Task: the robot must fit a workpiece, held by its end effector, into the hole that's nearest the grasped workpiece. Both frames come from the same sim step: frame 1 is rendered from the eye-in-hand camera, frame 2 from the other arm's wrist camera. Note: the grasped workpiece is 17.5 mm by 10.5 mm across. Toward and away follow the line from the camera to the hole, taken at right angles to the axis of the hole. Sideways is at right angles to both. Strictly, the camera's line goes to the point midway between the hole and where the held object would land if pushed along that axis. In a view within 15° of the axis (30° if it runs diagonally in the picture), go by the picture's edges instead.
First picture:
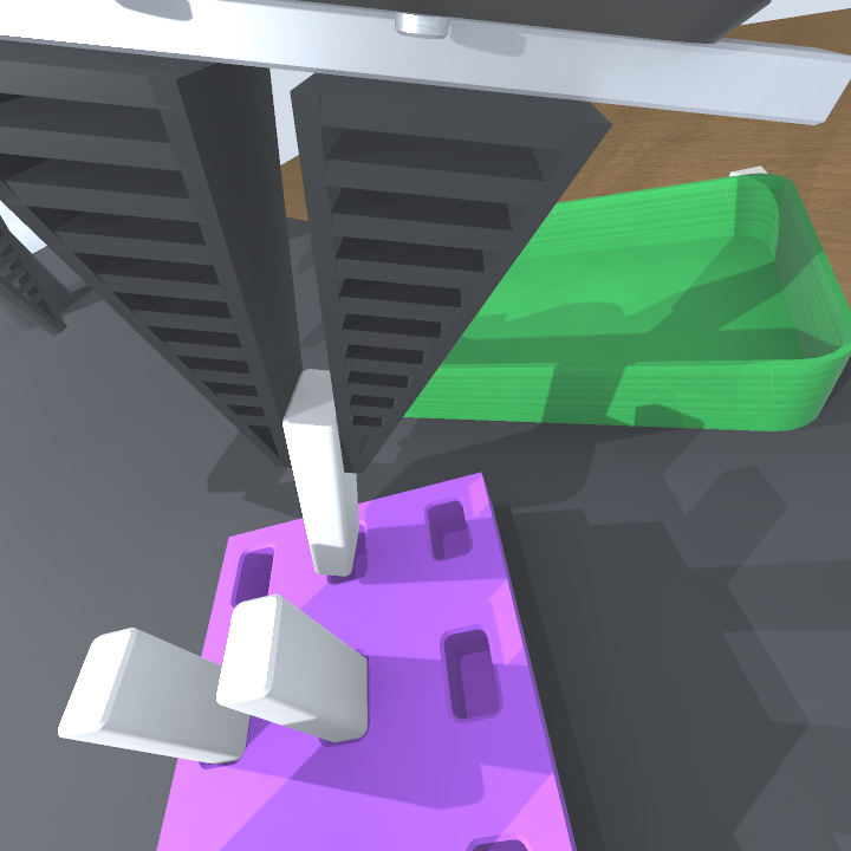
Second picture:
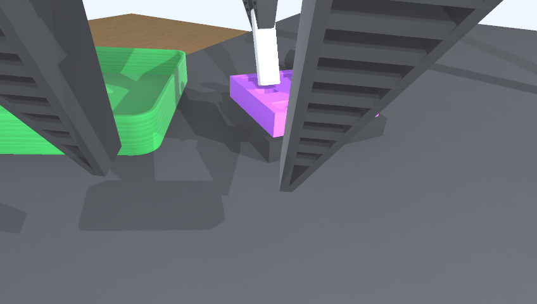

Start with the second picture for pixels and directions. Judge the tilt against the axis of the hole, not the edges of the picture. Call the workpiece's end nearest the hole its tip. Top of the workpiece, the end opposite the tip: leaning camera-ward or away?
Away
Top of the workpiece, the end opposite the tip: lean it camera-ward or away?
Camera-ward
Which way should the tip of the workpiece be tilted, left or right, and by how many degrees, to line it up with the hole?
Left, 9 degrees
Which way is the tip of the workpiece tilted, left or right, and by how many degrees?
Right, 9 degrees
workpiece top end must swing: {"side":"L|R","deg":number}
{"side":"R","deg":9}
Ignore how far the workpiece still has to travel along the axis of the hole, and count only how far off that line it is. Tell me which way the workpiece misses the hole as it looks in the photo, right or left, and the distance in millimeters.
Right, 2 millimeters
